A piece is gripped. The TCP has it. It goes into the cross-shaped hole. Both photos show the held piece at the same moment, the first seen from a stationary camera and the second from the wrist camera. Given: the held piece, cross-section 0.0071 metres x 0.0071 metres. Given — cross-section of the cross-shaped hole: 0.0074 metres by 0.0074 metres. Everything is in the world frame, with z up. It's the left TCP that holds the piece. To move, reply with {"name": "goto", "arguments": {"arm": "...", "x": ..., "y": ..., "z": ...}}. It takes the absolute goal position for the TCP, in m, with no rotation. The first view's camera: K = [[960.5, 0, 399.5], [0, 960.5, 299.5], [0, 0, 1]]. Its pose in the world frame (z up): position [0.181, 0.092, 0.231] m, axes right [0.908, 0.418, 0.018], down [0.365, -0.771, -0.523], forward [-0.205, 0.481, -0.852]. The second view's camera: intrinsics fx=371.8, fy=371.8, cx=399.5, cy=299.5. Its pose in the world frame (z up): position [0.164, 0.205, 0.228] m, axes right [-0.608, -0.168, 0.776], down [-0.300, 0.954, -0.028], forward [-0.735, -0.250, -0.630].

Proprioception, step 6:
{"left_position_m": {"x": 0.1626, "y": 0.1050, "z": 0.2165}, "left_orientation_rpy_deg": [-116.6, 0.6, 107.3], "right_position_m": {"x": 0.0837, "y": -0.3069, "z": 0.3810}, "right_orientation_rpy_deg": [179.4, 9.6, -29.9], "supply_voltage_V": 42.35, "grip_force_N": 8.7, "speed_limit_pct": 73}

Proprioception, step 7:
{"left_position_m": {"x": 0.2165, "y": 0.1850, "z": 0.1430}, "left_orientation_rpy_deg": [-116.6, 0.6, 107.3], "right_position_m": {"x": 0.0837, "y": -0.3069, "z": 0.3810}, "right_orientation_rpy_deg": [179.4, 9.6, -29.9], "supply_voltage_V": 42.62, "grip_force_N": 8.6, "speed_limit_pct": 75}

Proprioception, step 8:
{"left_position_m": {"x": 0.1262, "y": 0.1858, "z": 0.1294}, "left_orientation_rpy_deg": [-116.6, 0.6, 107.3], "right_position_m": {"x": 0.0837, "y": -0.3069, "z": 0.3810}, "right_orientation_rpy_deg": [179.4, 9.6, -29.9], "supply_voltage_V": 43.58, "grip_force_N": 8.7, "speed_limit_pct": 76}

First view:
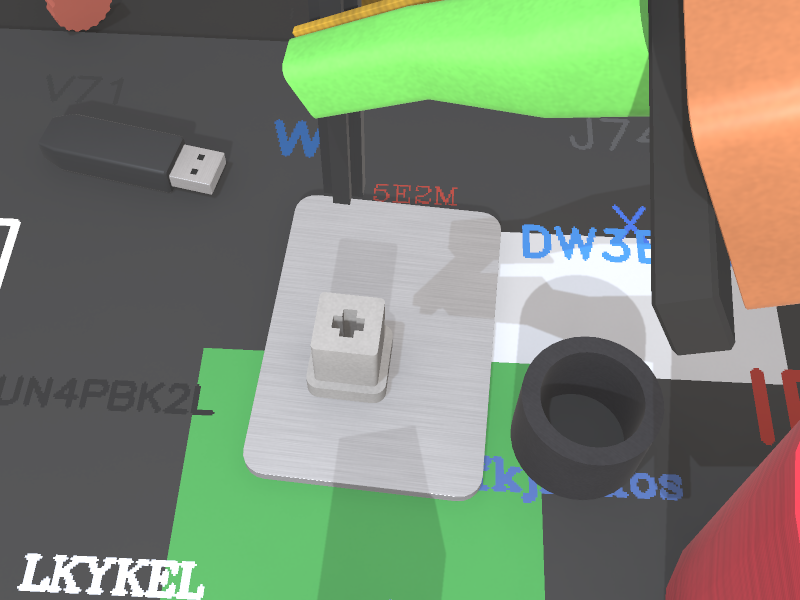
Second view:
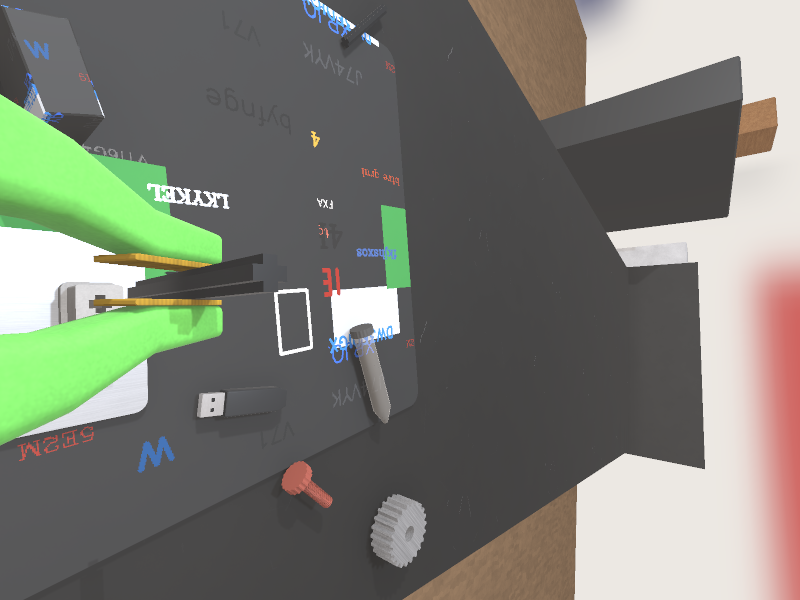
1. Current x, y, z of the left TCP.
{"x": 0.1262, "y": 0.1858, "z": 0.1294}
